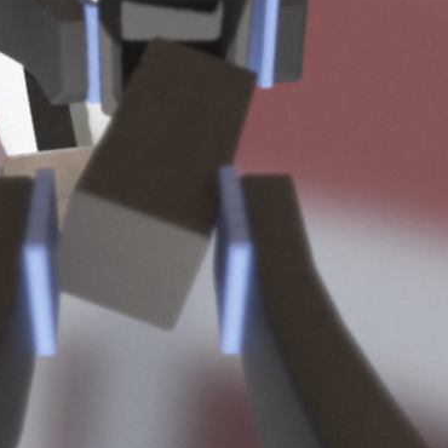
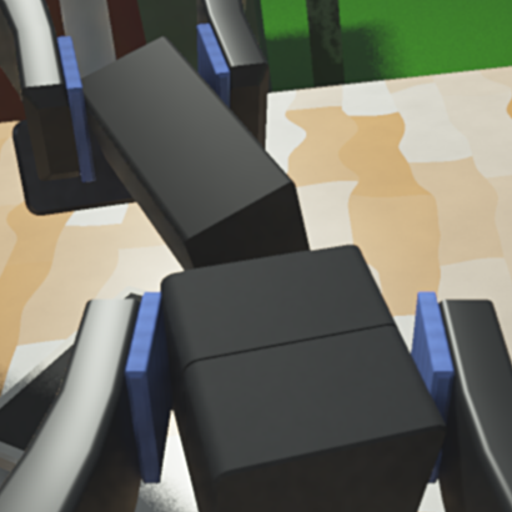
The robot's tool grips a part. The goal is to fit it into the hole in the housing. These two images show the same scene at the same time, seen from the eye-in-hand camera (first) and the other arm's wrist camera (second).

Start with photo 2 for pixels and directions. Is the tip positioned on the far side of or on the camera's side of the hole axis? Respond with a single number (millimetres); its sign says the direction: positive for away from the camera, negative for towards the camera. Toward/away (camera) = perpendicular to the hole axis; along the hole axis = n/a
-0.4

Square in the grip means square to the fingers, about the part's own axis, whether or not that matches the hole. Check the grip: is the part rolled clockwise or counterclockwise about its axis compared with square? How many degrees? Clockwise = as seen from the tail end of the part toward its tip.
clockwise, 15 deg

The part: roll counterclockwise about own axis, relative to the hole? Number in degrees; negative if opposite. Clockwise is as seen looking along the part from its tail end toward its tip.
-15

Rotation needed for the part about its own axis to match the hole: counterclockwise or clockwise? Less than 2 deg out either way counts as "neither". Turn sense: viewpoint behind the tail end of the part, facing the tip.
counterclockwise

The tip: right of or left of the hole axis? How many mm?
right, 2.5 mm

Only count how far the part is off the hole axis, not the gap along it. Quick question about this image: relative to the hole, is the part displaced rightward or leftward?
It's displaced rightward.

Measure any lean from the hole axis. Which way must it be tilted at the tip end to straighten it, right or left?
left

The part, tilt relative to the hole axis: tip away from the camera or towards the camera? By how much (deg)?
away, 3 deg

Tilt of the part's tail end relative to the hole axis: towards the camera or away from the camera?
towards

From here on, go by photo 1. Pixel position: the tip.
(190, 99)

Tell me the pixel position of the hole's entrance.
(173, 54)

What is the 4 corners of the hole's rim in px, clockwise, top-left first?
(119, 4), (230, 4), (224, 100), (121, 100)

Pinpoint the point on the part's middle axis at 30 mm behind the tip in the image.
(143, 217)

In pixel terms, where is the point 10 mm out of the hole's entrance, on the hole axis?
(175, 85)

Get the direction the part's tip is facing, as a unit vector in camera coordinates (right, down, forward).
[0.24, -0.62, 0.75]

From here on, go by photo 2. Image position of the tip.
(252, 250)

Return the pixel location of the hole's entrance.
(259, 324)

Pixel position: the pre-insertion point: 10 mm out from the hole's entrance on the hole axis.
(240, 270)

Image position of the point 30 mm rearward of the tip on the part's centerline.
(160, 132)

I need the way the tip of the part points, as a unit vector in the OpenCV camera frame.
[0.50, 0.68, -0.54]

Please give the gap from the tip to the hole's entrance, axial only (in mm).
12.4 mm

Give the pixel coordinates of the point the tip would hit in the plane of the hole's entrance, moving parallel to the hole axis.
(276, 316)

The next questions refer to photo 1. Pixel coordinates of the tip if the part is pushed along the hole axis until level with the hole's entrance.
(187, 60)

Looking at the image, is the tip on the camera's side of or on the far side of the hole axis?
far side
